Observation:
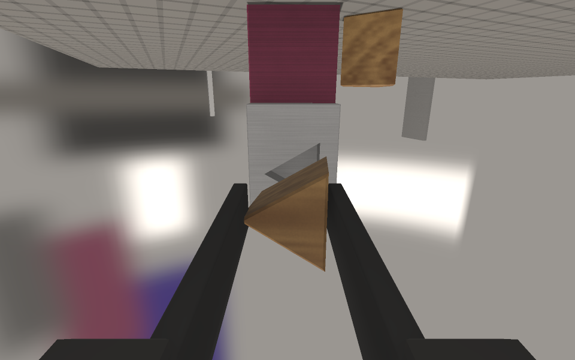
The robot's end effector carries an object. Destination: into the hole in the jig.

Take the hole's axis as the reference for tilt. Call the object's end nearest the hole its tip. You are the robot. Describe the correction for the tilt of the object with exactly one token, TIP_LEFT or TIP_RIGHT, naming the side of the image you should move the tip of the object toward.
TIP_LEFT

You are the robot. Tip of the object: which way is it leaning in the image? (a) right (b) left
a

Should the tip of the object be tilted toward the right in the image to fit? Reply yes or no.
no

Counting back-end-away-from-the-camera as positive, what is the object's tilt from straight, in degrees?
-6 degrees

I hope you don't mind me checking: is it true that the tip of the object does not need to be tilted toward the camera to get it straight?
No

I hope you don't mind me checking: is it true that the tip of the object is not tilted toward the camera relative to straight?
Yes

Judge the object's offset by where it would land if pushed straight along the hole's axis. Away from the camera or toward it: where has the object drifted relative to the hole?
Away from it

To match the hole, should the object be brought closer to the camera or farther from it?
Closer
